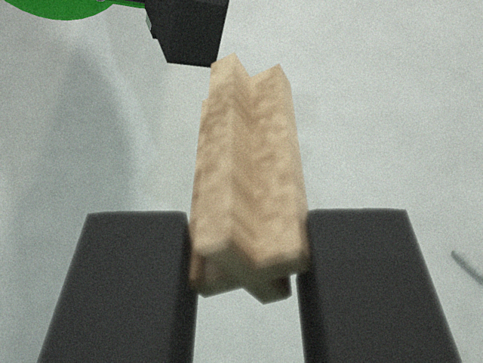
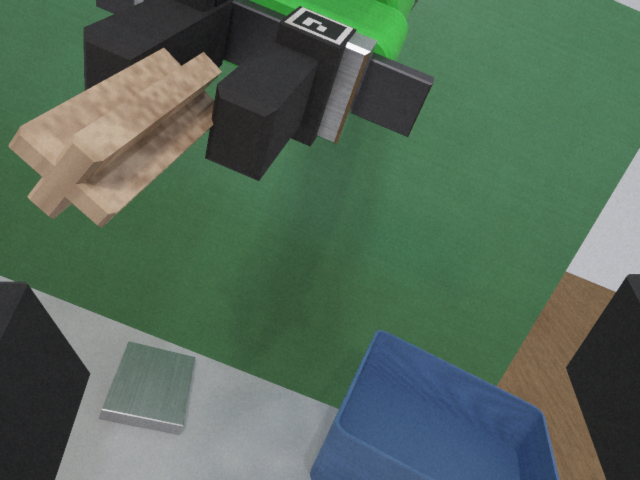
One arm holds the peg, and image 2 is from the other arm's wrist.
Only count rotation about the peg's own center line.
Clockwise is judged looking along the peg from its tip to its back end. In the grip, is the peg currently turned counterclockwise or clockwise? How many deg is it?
Clockwise, 29 degrees
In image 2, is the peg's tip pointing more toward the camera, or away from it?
Toward
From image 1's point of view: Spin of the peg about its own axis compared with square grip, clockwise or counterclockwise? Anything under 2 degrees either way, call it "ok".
Counterclockwise
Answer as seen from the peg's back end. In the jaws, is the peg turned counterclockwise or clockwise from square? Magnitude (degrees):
Counterclockwise, 29 degrees
